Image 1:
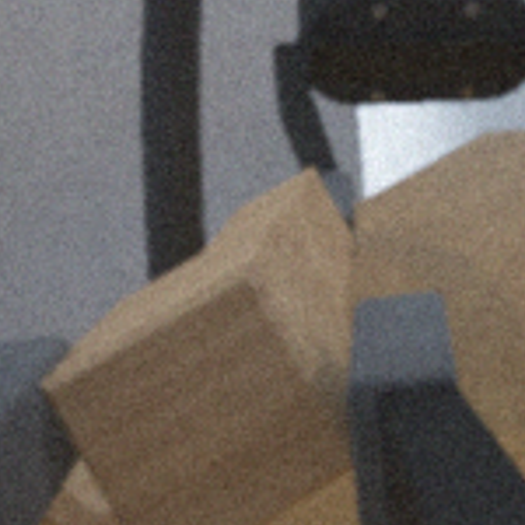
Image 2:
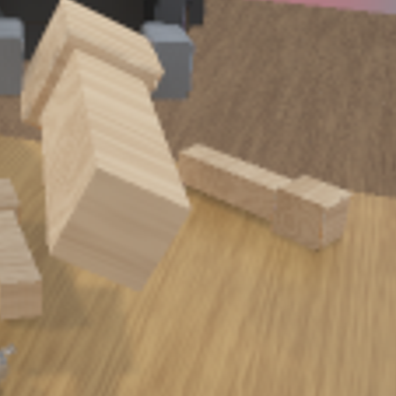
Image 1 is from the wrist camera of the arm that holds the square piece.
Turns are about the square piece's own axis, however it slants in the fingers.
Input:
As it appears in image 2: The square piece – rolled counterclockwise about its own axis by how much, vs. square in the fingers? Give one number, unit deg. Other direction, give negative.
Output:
-24
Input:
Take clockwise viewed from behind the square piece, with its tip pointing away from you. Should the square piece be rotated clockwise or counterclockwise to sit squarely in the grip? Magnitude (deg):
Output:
Clockwise, 24°
